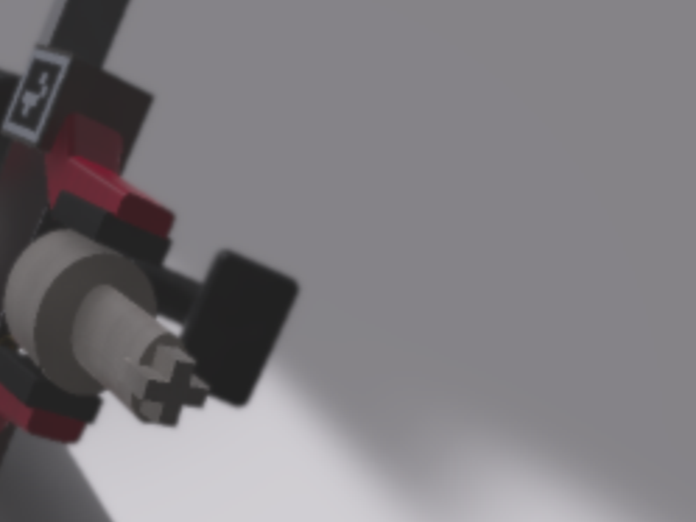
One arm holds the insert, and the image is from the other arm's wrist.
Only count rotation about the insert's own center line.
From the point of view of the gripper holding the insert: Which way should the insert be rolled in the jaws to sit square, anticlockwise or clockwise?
Anticlockwise

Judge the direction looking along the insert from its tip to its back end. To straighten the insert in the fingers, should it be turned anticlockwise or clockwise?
Clockwise
